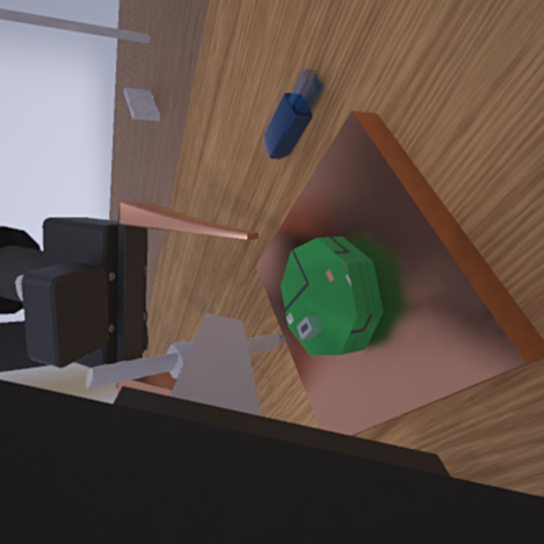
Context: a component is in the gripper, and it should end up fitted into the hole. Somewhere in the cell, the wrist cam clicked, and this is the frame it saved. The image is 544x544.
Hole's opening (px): [304, 328]
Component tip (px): [284, 339]
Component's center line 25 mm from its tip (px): [239, 348]
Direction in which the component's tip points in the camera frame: [0.74, -0.04, 0.67]
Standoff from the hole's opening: 11.0 mm
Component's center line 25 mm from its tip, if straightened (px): [228, 349]
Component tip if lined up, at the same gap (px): [282, 331]
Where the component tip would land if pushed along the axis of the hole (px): [306, 335]

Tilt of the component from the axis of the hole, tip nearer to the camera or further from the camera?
Further

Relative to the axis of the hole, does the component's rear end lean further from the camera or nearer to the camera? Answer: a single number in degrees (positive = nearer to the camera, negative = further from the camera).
18

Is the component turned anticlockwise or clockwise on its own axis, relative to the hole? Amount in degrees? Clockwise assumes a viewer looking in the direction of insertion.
Hard to tell from this view: somewhere between 11° anticlockwise and 50° anticlockwise. A closer look or another angle would help.

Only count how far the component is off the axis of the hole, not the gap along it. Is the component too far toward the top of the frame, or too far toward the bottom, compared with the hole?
Too far toward the bottom

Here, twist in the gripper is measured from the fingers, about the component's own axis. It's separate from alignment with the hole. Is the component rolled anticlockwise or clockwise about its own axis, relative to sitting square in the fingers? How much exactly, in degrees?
Can't tell exactly from this view: probably between 44° clockwise and 6° clockwise. A closer look or another angle would help.
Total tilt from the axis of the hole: 18°
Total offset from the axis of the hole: 3.3 mm
